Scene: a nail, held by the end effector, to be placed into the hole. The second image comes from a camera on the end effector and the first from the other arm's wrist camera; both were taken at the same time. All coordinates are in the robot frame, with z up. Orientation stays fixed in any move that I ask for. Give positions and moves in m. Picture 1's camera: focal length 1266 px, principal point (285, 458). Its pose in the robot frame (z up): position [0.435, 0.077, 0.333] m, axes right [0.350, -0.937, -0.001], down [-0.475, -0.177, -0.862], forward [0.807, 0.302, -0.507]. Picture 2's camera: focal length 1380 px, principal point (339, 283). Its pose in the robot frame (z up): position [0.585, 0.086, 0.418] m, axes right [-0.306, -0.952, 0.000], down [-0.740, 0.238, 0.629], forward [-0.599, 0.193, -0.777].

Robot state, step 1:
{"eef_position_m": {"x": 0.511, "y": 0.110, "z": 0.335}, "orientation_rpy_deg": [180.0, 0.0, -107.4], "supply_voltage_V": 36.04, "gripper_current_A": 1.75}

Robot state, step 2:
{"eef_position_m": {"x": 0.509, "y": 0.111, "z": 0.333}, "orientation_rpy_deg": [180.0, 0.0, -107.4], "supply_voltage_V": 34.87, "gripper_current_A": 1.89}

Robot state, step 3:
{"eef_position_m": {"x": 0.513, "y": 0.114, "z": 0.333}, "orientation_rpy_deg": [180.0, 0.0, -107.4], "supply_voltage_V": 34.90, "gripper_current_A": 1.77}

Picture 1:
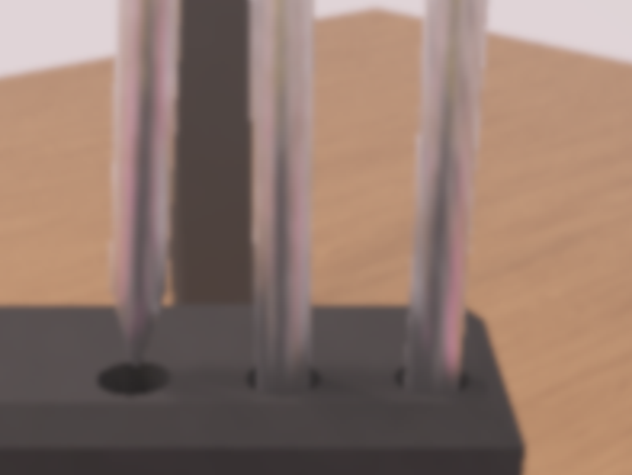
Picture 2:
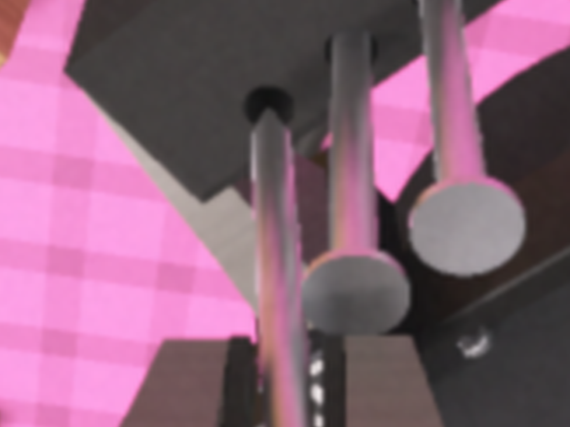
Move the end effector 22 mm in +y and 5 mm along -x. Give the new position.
{"x": 0.508, "y": 0.136, "z": 0.333}
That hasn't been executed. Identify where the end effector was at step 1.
{"x": 0.511, "y": 0.110, "z": 0.335}
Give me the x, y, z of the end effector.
{"x": 0.513, "y": 0.114, "z": 0.333}
